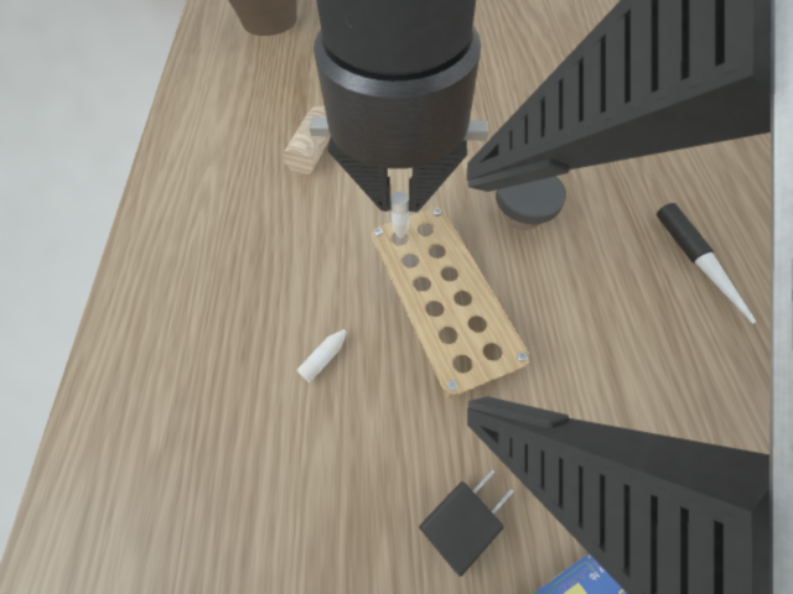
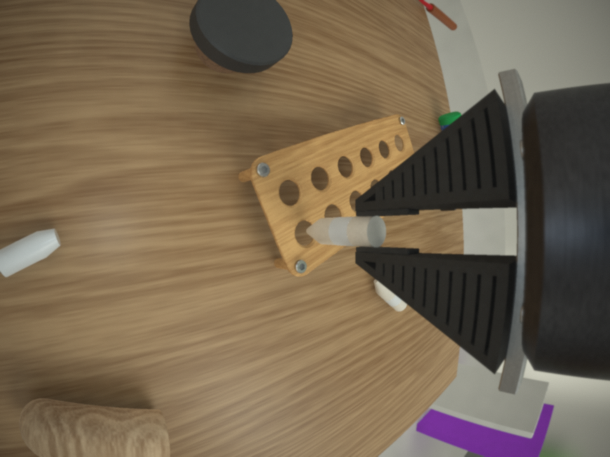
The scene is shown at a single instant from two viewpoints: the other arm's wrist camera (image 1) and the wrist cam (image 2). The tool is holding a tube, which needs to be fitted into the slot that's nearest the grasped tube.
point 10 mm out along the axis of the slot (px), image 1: [399, 228]
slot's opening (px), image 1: [399, 238]
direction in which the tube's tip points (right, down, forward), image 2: [-0.62, -0.01, 0.78]
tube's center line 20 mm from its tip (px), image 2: [340, 231]
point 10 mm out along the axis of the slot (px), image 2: [321, 233]
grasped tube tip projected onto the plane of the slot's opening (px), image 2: [306, 230]
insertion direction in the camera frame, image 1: [0.02, 0.48, 0.88]
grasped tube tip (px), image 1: [400, 236]
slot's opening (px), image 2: [306, 233]
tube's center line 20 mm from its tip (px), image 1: [400, 217]
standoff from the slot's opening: 1.8 mm
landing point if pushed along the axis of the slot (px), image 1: [400, 238]
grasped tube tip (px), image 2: [308, 230]
